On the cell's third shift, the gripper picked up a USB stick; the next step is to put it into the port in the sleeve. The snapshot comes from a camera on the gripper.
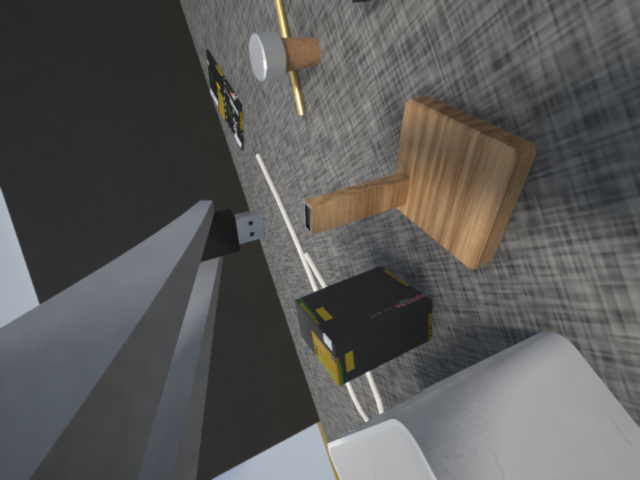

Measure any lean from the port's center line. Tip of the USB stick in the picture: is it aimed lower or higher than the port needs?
lower
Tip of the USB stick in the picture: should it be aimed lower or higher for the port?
higher
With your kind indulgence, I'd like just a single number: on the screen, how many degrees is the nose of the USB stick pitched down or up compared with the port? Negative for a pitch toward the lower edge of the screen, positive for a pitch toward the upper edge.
-2°
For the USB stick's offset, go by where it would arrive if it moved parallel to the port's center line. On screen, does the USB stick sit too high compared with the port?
Yes
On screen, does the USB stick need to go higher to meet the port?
No
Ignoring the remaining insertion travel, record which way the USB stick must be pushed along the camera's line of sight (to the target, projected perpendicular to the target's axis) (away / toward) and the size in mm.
Toward, 4 mm
